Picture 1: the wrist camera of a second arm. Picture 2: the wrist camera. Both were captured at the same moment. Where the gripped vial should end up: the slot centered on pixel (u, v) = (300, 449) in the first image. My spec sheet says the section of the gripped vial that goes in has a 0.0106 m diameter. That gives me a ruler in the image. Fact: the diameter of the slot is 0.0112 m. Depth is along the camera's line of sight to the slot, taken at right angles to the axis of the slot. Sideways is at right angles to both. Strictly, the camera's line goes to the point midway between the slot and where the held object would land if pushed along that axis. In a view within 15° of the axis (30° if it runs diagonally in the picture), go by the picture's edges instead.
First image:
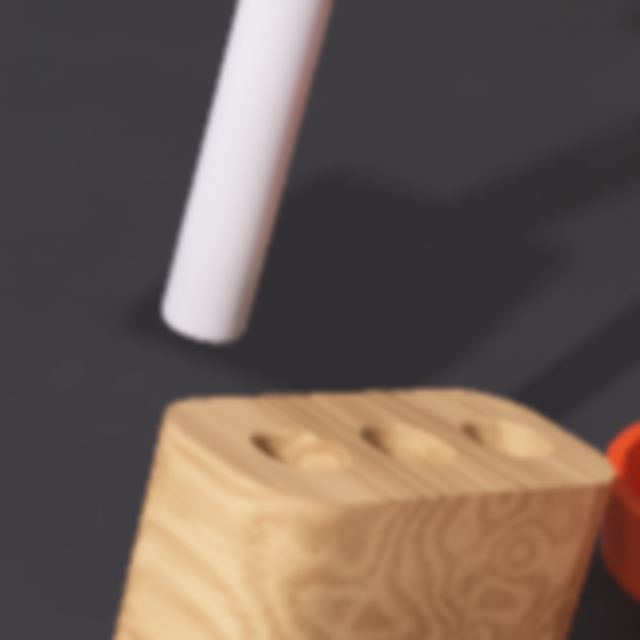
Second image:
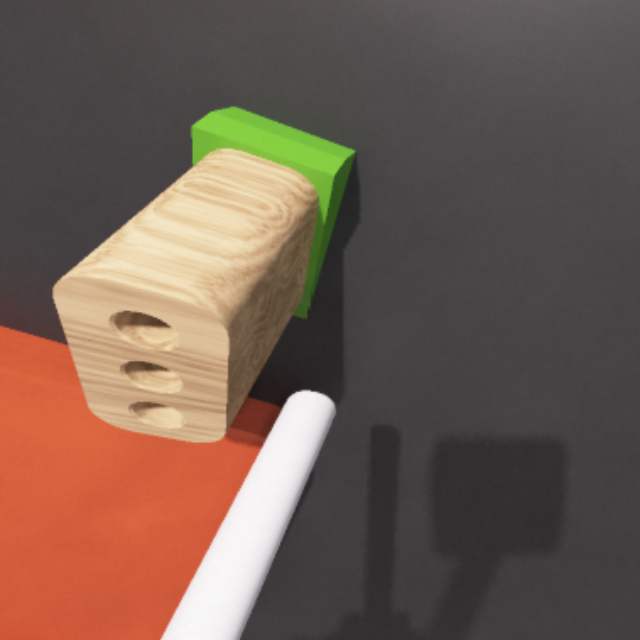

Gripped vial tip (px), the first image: (202, 325)
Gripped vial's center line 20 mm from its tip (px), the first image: (239, 180)
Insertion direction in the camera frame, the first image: [-0.27, 0.88, 0.39]
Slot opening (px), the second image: (145, 331)
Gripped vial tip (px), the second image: (313, 402)
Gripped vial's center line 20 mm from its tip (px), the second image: (268, 498)
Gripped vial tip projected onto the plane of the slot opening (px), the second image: (316, 396)
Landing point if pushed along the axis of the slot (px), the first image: (199, 338)

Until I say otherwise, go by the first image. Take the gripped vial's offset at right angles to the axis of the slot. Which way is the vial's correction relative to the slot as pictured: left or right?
Right

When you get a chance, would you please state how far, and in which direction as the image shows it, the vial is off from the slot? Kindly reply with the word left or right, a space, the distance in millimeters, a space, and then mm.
left 15 mm

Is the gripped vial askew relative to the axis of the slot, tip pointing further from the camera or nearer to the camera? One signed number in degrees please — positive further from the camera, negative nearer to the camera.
1

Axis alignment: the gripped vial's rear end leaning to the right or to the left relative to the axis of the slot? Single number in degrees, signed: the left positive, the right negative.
-2

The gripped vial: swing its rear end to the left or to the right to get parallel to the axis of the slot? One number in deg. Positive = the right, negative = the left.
-2

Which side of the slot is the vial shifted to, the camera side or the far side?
The far side, 32 mm.

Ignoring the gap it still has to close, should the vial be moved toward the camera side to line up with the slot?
Yes
